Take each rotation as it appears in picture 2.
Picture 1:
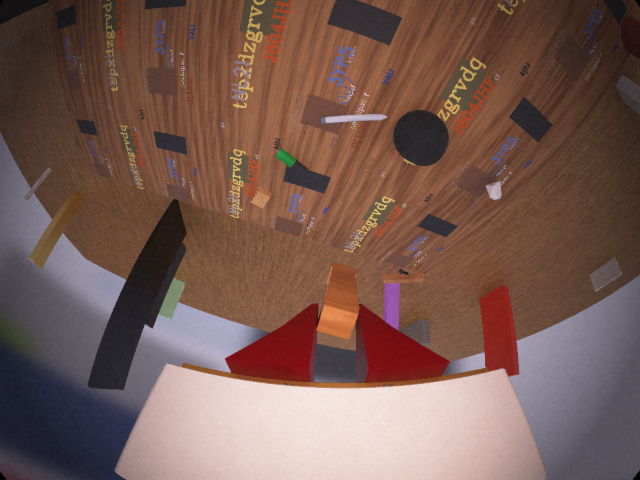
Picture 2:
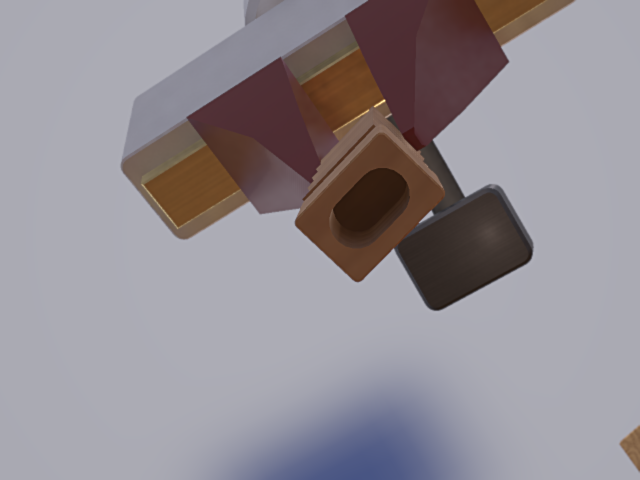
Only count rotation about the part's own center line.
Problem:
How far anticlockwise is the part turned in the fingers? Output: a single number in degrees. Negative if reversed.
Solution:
14.6
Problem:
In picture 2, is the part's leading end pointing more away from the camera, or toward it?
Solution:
Toward
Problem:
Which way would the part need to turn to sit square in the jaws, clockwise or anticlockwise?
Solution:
Clockwise
